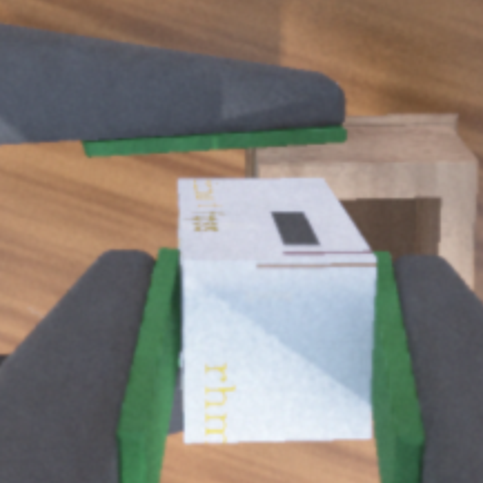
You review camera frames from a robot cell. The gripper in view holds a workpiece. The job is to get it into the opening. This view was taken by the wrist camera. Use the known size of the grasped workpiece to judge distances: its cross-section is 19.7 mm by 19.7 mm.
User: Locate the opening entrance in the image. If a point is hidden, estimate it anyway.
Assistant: (367, 268)

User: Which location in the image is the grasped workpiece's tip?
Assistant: (250, 249)

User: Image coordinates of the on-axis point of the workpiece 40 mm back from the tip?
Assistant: (275, 339)

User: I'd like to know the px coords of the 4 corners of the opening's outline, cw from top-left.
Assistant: (294, 199), (441, 197), (437, 334), (295, 337)

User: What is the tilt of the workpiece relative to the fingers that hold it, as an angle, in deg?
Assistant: 10.5°

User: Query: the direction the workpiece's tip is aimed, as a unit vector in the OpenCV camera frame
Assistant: [-0.10, -0.25, 0.96]

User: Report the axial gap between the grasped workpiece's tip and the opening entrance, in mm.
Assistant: 13 mm

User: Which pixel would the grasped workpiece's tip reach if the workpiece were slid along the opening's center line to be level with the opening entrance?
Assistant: (248, 223)

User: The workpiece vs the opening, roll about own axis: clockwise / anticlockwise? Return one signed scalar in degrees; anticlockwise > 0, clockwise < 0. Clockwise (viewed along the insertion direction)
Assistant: -1.5

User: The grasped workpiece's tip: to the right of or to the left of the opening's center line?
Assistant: Left

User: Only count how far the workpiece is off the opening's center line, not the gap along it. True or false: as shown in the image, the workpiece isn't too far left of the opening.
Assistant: False

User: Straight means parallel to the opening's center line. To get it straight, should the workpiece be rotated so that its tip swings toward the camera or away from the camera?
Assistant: Toward the camera

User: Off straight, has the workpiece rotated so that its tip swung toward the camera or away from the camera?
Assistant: Away from the camera

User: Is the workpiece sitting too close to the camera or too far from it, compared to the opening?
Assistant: Too close

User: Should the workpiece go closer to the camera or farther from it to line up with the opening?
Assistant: Farther

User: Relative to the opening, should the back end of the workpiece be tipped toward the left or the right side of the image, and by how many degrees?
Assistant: Toward the left side, 3.4 degrees

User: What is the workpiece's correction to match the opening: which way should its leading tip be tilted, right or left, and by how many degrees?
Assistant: Right, 3.4 degrees
